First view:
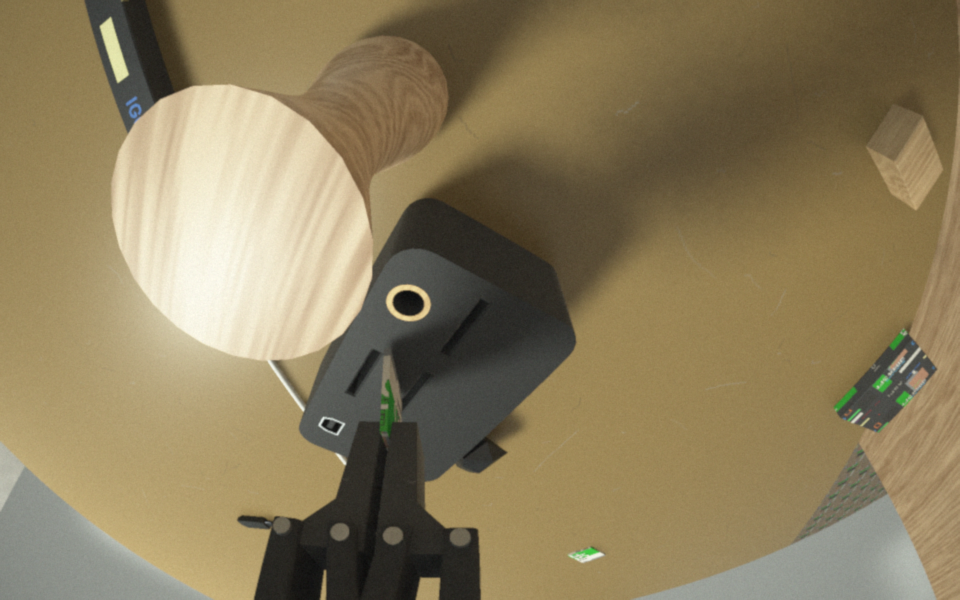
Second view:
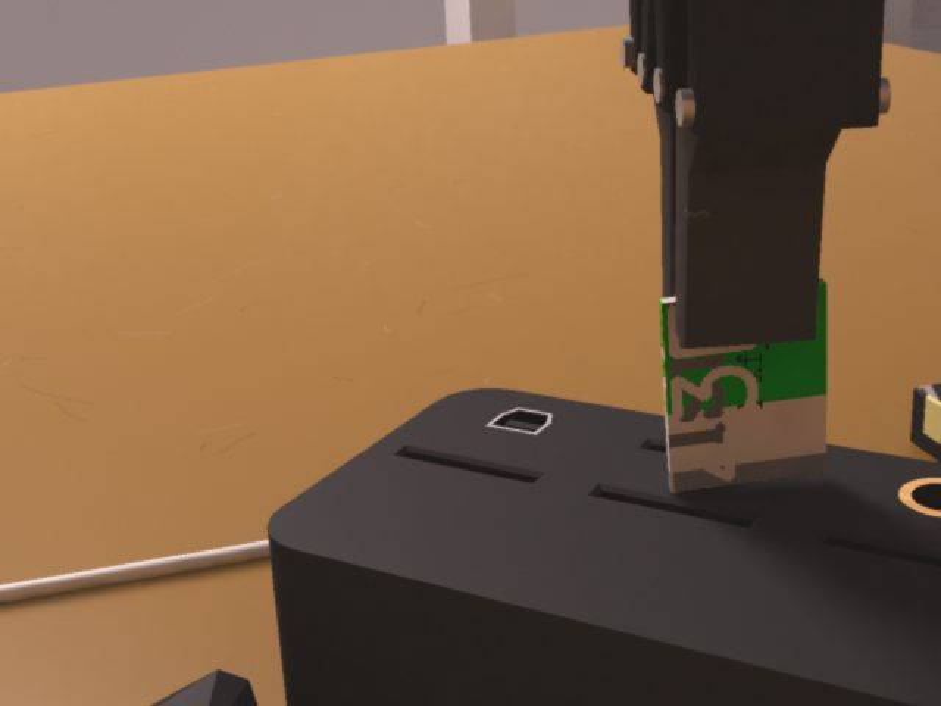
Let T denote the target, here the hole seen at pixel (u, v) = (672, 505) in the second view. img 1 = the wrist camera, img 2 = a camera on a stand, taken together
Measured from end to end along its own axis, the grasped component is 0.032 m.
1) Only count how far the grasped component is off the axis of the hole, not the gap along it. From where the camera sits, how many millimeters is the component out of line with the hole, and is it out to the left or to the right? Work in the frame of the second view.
11.2 mm, to the right
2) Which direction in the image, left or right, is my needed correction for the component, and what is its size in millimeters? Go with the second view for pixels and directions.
Left, 11.2 mm
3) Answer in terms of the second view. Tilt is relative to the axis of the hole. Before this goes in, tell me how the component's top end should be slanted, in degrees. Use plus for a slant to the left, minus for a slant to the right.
-2.5°
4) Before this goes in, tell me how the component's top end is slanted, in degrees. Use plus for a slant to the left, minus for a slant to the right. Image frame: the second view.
+2.5°
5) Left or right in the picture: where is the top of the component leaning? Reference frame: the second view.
Left
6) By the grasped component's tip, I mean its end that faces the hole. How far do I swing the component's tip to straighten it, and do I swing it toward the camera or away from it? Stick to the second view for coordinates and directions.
6.1°, toward the camera
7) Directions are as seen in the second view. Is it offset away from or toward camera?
Away
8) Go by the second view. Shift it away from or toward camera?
Toward
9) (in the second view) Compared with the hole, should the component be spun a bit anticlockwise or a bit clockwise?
clockwise
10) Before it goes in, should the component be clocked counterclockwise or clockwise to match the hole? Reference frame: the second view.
clockwise
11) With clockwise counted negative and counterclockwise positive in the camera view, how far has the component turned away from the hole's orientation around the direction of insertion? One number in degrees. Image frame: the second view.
+33.9°
